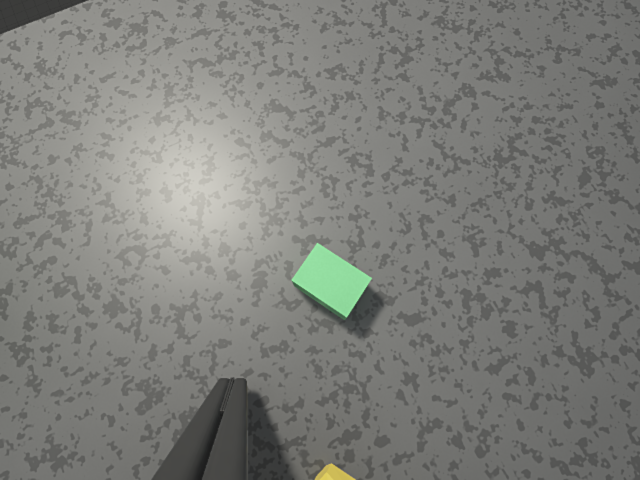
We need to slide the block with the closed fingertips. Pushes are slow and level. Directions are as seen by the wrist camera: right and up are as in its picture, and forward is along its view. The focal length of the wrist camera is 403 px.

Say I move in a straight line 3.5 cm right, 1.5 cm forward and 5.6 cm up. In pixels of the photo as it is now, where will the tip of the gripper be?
(315, 251)

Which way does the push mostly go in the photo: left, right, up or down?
up

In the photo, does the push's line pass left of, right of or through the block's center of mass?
Left of it

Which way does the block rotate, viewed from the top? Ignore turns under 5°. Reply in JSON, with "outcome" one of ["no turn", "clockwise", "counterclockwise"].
{"outcome": "clockwise"}

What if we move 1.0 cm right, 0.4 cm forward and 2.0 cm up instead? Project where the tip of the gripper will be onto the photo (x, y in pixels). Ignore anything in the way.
(256, 334)

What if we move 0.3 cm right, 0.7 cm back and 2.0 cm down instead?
(236, 437)

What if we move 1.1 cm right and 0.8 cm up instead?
(259, 364)

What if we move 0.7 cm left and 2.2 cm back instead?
(201, 404)

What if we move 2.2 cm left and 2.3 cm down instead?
(182, 438)
